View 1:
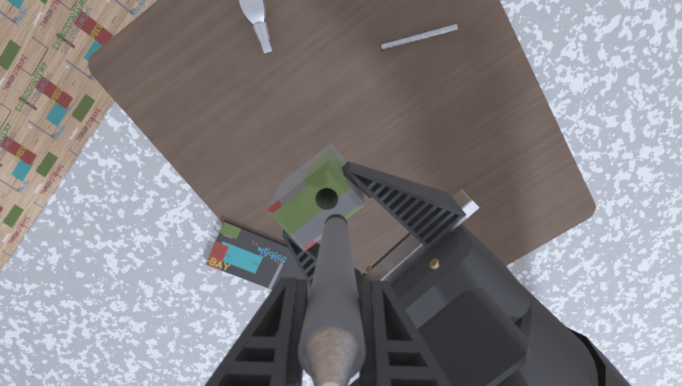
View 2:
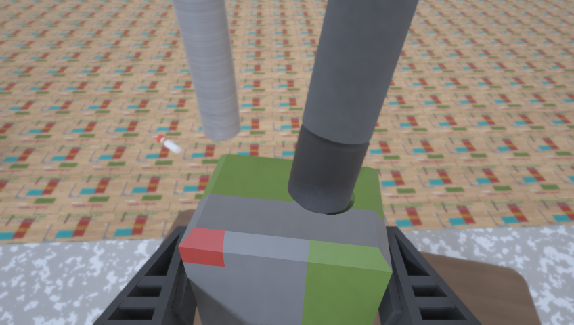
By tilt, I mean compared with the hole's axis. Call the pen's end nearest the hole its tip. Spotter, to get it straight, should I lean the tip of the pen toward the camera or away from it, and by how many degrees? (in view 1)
Toward the camera, 12°
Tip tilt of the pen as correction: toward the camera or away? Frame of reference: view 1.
As correction, the tip should be tilted 12° toward the camera.
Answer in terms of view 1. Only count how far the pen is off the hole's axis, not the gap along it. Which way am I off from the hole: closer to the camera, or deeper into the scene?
Deeper into the scene.
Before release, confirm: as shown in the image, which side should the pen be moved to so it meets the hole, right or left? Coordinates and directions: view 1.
Left
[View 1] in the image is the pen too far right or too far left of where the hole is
too far right
